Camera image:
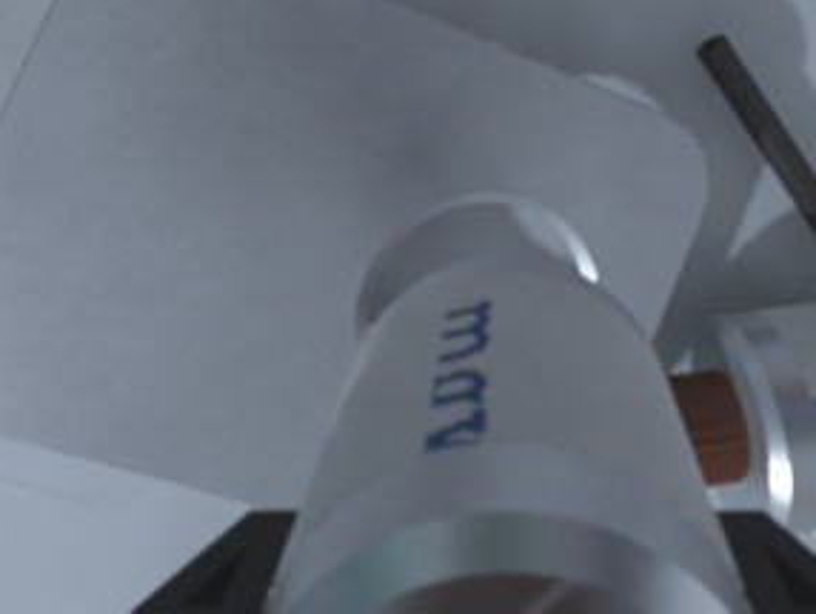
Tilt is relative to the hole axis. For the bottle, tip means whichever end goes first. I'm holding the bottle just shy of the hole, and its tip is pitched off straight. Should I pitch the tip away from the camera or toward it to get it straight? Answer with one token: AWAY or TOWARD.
TOWARD

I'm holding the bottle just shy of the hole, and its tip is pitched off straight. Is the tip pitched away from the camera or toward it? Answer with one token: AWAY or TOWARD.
AWAY

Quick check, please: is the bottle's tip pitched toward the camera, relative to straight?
No

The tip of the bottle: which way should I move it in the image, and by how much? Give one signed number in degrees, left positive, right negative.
10.7°

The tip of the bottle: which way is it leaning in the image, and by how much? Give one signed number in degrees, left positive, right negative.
-10.7°

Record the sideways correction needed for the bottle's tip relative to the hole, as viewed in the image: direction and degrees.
Left, 10.7°

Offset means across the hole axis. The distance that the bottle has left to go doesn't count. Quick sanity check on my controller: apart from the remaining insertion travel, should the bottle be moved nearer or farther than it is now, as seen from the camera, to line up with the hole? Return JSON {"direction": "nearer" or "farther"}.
{"direction": "farther"}
